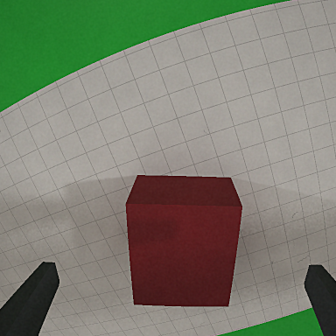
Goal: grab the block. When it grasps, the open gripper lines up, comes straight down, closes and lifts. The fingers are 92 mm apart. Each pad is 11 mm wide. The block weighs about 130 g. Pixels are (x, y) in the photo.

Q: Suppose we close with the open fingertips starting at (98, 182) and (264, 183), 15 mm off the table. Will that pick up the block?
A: Yes.
